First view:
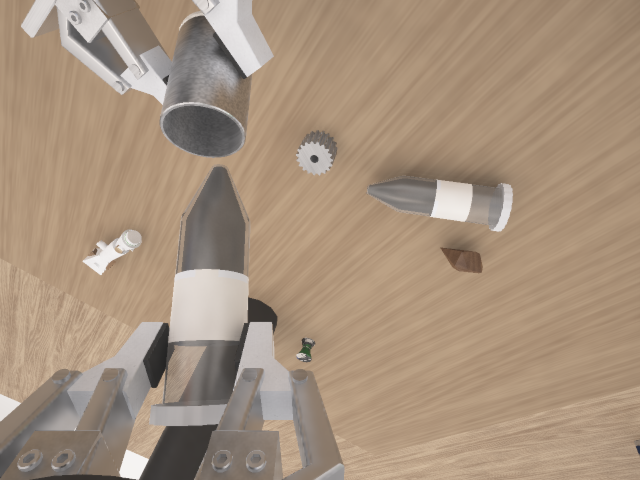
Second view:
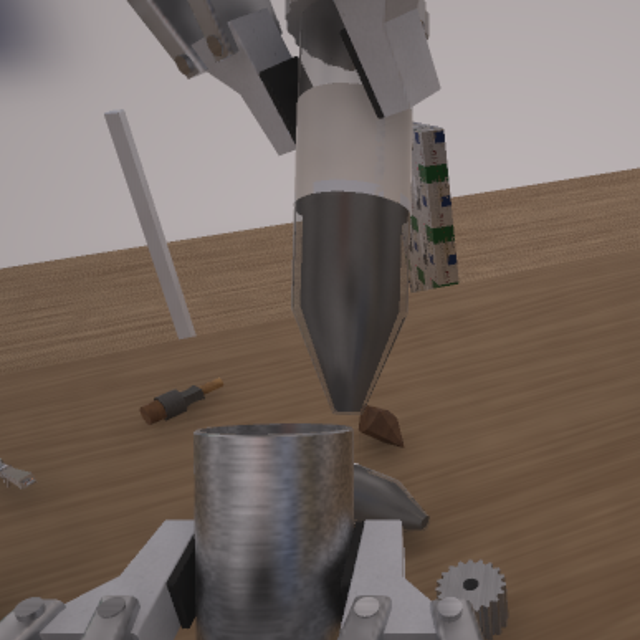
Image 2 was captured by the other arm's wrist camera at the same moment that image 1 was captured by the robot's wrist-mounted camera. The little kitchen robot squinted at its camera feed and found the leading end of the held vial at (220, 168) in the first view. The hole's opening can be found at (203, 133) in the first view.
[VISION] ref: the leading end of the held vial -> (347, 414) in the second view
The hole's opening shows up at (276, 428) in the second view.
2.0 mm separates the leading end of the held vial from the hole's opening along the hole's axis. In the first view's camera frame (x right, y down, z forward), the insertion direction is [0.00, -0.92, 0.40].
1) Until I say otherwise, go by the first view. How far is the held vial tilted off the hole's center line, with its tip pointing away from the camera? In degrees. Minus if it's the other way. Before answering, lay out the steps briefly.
If it were straight, the held vial would be seen about 57° from end-on
It's seen about 60° from end-on
Its tail end leans 60 - 57 = 3° farther from the camera, so its tip points closer to the camera
Answer: -3
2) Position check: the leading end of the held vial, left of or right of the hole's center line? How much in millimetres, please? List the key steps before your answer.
Tip at (220, 168), hole at (203, 133)
Gap along the axis ≈ 2.0 mm
Pushed straight in, it lands at (220, 164)
Its miss has a component of 21.0 px right
Scale that way ≈ 2.53 px/mm
Offset = 21.0 / 2.53 = 8.3 mm
Answer: Right, 8.3 mm
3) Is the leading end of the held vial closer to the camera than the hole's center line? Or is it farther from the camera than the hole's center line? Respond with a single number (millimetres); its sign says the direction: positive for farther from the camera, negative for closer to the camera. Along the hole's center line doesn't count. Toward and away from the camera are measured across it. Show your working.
The first view: tip at (220, 168), hole at (203, 133)
The second view: tip at (347, 414), hole at (276, 428)
Let g be the gap along the axis, d the offset away from the first view's camera, and s the offset to the right in the first view
s ≈ 8.3 mm
In the first view it looks 13.0 mm out along the axis: 0.79 g + 0.61 d - 0.02 s = 13.0
In the second view it looks 16.4 mm across the axis (right is positive): 0.97 d - 0.25 s = 16.4
Solving: g = 2.0 mm, d = 19.0 mm
Answer: 19.0
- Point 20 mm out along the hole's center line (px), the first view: (196, 176)
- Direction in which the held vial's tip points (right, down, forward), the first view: [-0.03, -0.94, 0.34]
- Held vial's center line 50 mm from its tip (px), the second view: (353, 210)
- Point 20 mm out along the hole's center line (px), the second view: (275, 334)
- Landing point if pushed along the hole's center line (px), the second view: (347, 422)
